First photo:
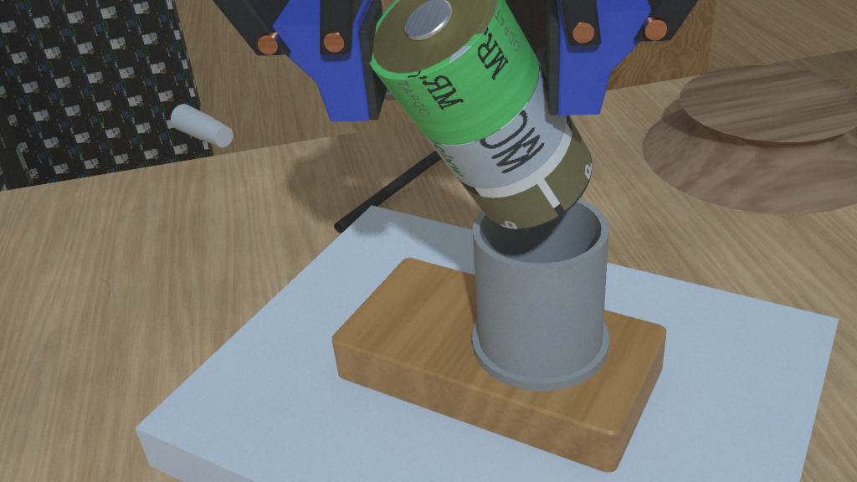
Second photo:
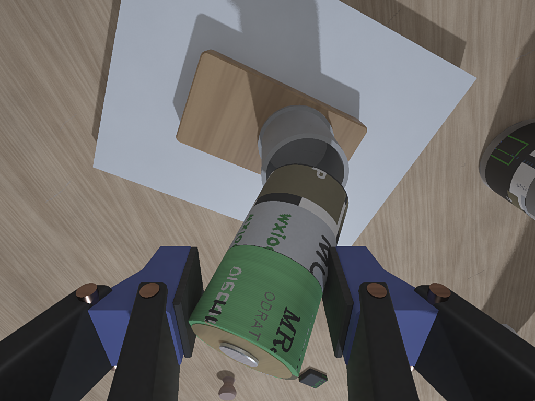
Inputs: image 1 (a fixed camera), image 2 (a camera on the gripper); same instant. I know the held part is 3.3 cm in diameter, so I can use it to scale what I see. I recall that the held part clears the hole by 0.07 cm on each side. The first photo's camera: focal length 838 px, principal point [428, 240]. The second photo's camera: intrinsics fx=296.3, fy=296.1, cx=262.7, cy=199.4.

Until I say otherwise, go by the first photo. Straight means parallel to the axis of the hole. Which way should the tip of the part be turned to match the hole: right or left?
Left
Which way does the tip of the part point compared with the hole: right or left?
Right
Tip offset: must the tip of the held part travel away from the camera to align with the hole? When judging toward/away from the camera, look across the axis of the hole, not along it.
Yes
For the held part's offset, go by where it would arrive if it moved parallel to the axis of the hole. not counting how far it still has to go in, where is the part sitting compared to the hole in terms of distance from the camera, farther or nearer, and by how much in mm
nearer, 0.9 mm
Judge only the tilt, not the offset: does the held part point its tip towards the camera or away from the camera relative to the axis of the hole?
Away
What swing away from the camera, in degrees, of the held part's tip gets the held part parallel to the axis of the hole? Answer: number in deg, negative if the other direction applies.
-20.3
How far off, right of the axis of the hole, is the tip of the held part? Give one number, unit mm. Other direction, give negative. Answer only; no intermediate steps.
-1.4
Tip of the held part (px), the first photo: [534, 179]
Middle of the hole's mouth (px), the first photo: [540, 227]
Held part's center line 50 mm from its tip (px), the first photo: [452, 55]
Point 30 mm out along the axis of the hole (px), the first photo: [540, 133]
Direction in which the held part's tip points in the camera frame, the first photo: [0.47, 0.53, 0.71]
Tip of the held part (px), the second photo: [306, 195]
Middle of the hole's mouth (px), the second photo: [304, 176]
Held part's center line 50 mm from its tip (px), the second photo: [255, 314]
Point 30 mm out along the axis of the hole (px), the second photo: [315, 212]
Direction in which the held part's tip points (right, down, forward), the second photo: [0.38, -0.70, 0.60]
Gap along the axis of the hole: 16.3 mm
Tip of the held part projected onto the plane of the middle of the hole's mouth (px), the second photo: [301, 177]
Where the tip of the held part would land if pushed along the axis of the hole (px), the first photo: [535, 229]
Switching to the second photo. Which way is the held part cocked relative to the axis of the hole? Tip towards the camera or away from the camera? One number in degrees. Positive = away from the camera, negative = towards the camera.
-12.0
